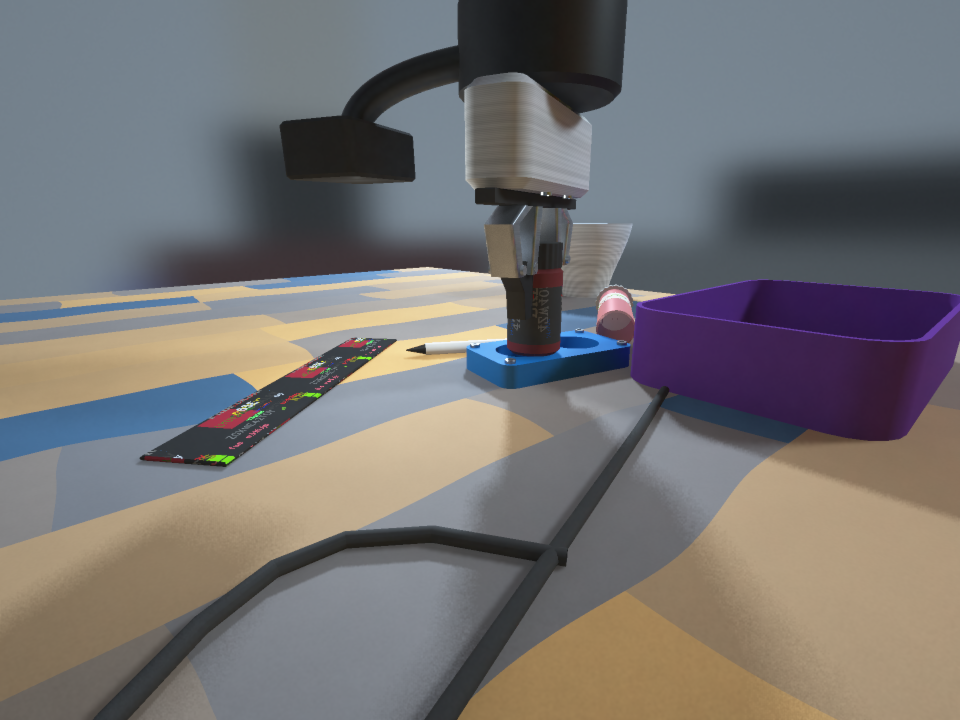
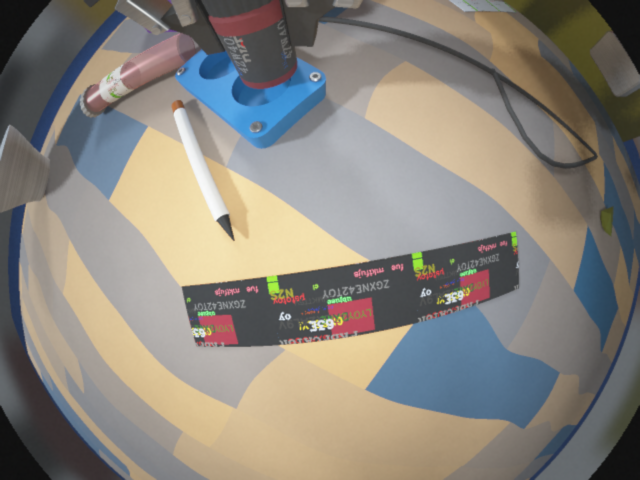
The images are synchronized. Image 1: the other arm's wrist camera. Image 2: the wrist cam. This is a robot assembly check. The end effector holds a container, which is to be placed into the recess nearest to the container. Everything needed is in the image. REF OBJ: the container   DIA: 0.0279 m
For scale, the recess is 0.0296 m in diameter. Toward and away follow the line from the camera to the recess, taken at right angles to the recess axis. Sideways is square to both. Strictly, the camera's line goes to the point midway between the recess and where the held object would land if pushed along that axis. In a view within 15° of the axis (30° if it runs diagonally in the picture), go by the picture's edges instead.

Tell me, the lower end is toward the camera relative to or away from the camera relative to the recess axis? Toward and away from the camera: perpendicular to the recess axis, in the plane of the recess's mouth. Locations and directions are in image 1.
toward

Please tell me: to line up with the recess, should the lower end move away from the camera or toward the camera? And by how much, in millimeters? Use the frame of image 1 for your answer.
away, 5.4 mm

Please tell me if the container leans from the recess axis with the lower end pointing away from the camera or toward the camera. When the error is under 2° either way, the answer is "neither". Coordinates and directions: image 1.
neither

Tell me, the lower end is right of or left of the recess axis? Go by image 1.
right

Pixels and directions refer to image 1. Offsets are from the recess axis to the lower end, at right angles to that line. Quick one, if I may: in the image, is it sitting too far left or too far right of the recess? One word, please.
right
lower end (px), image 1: (533, 350)
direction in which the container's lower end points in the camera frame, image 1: [0.00, 0.96, 0.27]
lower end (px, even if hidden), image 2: (269, 70)
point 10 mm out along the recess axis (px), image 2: (254, 69)
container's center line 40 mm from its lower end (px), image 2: (247, 6)
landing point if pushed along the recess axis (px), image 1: (533, 352)
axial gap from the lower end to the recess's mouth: 1.1 mm
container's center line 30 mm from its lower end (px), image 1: (534, 294)
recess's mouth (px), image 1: (522, 349)

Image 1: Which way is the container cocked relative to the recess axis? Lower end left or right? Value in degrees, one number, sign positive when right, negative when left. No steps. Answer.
0
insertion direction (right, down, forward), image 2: [0.03, 0.02, 1.00]
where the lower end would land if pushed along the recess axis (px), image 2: (270, 72)
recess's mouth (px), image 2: (260, 82)
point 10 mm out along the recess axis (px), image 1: (523, 331)

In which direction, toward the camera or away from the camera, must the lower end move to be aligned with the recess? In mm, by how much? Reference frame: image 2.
toward, 4.9 mm

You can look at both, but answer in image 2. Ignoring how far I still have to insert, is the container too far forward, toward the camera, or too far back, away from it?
It's too far back.

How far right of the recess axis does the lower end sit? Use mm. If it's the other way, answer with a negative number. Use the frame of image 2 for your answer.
6.1
